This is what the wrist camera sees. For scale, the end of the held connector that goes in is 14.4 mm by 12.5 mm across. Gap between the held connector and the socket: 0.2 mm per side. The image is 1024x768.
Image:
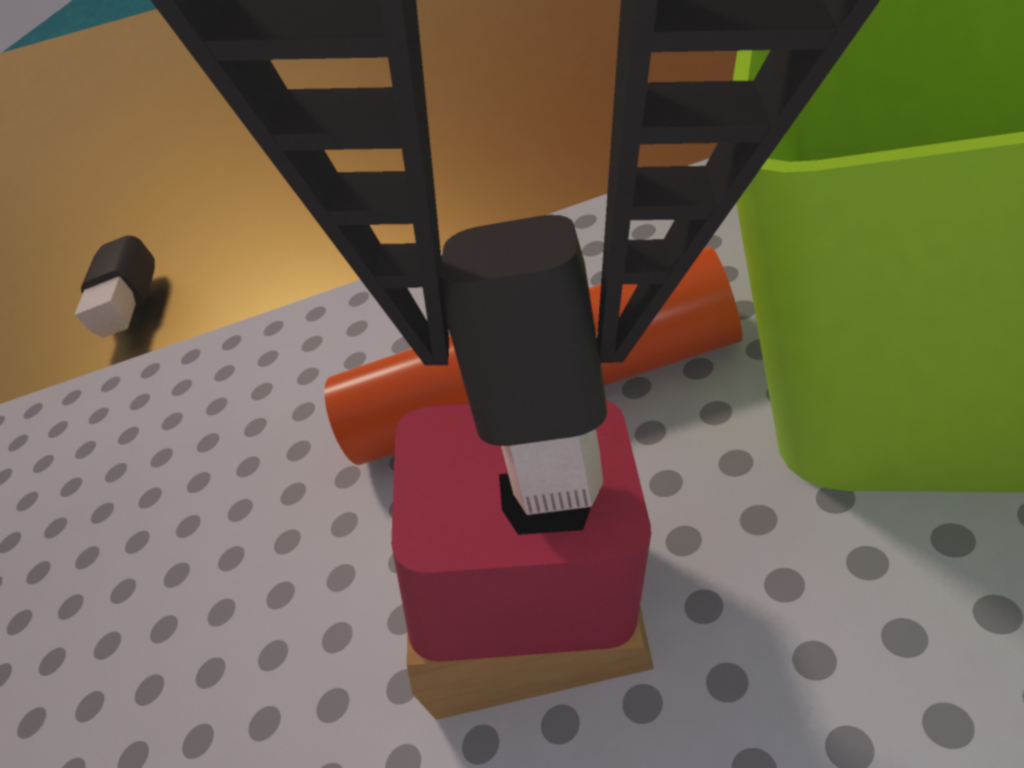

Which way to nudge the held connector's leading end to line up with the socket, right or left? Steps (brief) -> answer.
Tip at (558, 484), socket at (546, 500)
Gap along the axis ≈ 3.7 mm
Pushed straight in, it lands at (557, 499)
Its miss has a component of 11.3 px right
Scale that way ≈ 6.14 px/mm
Offset = 11.3 / 6.14 = 1.8 mm
=> Left

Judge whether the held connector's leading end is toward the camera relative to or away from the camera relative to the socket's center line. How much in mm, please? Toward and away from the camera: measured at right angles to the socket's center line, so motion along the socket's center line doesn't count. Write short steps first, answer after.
Tip at (558, 484), socket at (546, 500)
Gap along the axis ≈ 3.7 mm
Pushed straight in, it lands at (557, 499)
Its miss has a component of 2.1 px away from the camera
Scale that way ≈ 4.78 px/mm
Offset = 2.1 / 4.78 = 0.4 mm
=> 0.4 mm away

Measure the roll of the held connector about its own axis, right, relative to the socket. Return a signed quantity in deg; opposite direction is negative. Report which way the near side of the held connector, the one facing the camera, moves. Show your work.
Across its tip, its midline runs from (514, 490) to (602, 478)
Matched to the socket, that would run from (514, 492) to (602, 476)
So it's rolled about 4° left
=> -4

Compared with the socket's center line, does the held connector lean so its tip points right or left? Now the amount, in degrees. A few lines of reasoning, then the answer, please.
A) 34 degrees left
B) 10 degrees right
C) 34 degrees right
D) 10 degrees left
Tip at (558, 484)
30 mm back along its center line: (524, 326)
If it were straight, that would be at (562, 339)
The difference has a component of 39.0 px left
At about 7.26 px/mm, that's 39.0 / 7.26 = 5.4 mm
Its tail end leans asin(5.4 / 30) = 10° that way, so its tip points right
=> B

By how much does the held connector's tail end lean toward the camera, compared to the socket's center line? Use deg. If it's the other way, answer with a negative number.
-7
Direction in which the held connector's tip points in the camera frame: [0.19, 0.80, 0.57]
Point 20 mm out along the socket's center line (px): (547, 413)
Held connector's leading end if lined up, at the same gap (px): (546, 485)
